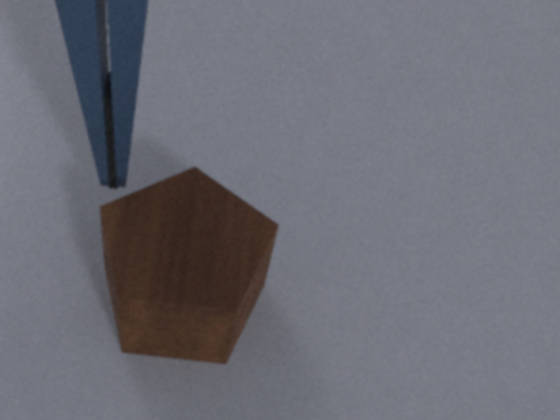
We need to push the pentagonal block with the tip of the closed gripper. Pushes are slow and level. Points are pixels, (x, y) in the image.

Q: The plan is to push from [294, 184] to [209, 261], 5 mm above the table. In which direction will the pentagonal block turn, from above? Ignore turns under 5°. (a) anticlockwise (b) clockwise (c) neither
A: c
